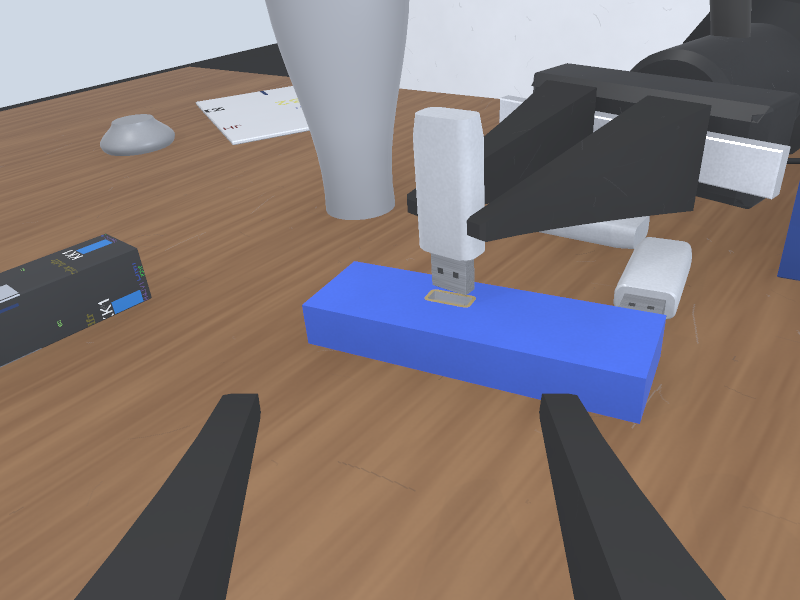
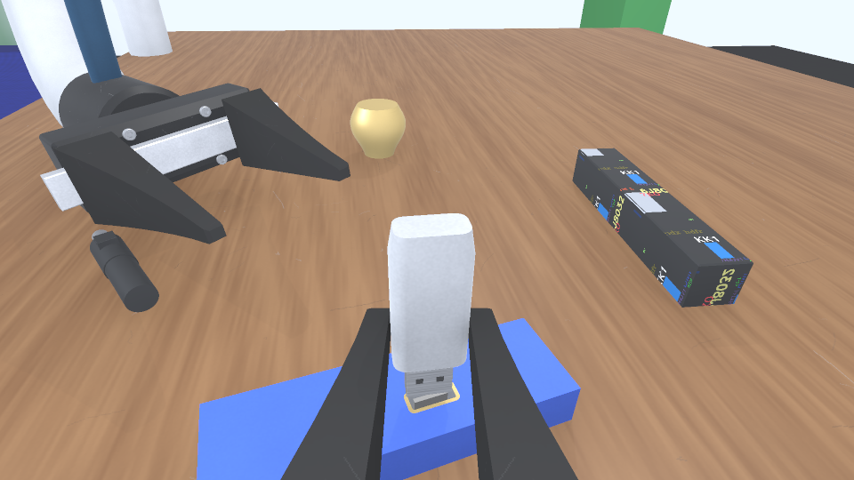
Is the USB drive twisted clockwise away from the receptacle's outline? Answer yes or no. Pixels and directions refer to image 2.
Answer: Yes
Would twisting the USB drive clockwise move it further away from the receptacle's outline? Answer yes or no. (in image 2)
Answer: Yes
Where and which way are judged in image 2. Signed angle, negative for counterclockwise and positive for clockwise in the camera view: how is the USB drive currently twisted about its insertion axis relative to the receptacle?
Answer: 12°
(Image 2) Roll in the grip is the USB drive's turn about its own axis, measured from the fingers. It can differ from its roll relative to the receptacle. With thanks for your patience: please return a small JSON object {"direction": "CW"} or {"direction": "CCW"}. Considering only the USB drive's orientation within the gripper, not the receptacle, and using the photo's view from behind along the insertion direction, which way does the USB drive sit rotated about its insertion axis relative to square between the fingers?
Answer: {"direction": "CCW"}
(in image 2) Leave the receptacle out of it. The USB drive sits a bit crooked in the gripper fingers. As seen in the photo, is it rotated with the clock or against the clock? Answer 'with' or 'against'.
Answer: against
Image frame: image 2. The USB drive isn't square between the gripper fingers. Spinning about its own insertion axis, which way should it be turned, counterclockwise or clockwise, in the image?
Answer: clockwise
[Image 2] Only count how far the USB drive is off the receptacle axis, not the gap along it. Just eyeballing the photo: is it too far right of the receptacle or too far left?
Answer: It's too far left.
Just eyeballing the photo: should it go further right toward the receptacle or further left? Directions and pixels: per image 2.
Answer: It should go further right.
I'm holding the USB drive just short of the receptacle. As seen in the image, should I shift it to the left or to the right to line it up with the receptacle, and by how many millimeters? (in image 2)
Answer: To the right, 1.1 mm
